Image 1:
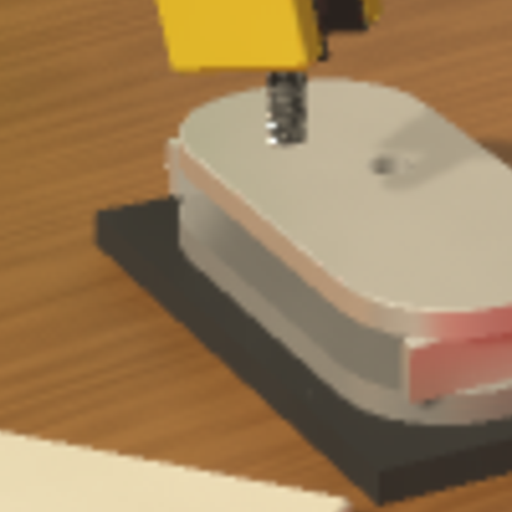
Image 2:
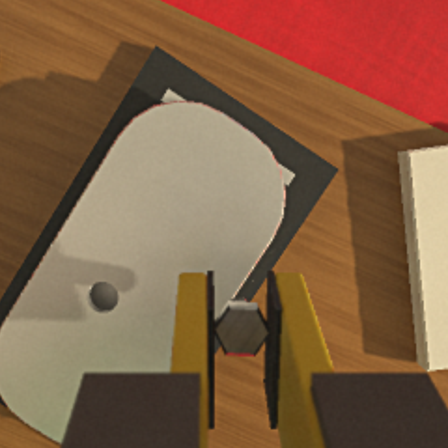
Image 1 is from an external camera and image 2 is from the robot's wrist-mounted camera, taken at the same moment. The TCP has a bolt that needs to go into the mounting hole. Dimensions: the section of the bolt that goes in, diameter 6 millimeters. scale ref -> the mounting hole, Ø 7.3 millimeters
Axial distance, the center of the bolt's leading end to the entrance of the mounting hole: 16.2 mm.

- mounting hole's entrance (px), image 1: (390, 165)
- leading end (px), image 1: (286, 140)
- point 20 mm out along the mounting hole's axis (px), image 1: (391, 46)
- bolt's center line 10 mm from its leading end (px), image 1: (286, 77)
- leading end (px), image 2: (238, 310)
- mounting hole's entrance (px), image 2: (102, 297)
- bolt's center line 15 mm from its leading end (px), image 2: (240, 322)
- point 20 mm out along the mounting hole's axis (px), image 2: (90, 310)
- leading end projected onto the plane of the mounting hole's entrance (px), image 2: (235, 300)
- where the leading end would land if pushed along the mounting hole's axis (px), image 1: (286, 239)

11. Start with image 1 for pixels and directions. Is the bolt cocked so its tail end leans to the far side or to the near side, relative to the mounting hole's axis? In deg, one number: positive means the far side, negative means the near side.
1

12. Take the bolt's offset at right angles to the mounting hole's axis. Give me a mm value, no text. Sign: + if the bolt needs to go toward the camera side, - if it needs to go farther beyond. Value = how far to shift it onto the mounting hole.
-26.6

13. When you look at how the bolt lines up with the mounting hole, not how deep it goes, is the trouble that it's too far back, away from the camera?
No

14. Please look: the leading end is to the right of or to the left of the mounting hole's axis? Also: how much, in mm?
15.7 mm left

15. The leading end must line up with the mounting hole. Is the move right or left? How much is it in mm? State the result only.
15.7 mm right
